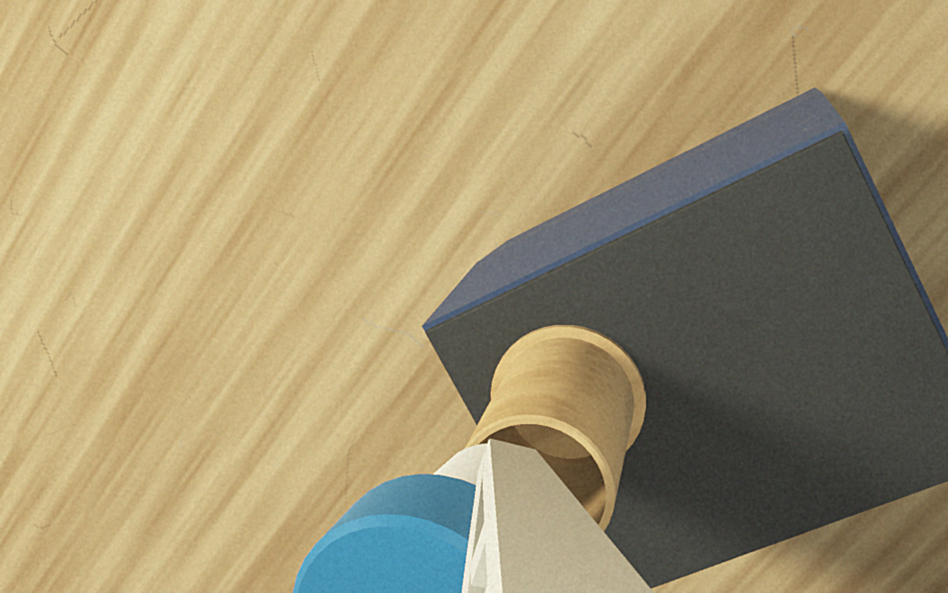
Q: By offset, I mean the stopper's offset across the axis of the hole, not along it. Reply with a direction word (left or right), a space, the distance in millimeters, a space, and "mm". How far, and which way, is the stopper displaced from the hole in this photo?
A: left 4.5 mm
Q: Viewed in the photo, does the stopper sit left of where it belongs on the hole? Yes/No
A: Yes
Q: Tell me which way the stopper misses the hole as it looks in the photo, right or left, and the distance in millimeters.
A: Left, 4.5 millimeters
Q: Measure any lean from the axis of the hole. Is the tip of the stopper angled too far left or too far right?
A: Too far right
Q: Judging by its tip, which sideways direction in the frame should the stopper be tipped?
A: Left
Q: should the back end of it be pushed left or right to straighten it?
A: right
